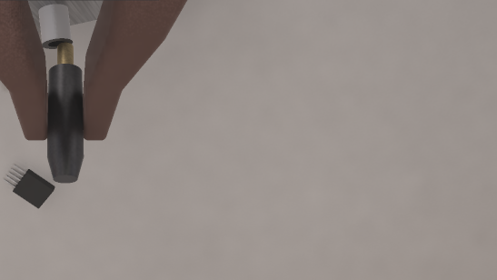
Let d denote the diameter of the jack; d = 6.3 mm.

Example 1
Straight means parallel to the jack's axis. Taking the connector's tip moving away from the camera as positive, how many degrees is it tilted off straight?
18°
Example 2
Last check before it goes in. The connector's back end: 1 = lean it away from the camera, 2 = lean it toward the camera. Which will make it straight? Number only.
1
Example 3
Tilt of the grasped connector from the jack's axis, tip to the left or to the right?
right
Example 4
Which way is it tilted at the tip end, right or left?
right
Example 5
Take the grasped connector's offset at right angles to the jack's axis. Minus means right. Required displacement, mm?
3 mm
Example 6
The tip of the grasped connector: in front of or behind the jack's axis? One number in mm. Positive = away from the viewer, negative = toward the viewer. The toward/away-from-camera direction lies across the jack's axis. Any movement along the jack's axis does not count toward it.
0
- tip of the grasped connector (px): [65, 45]
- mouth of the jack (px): [57, 43]
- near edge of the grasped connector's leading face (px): [65, 41]
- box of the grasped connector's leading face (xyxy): [59, 41, 71, 48]
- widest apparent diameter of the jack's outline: 18 px
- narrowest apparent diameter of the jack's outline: 6 px
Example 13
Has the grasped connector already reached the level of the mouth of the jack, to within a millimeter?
yes
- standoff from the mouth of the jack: 1 mm
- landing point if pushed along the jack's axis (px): [65, 43]
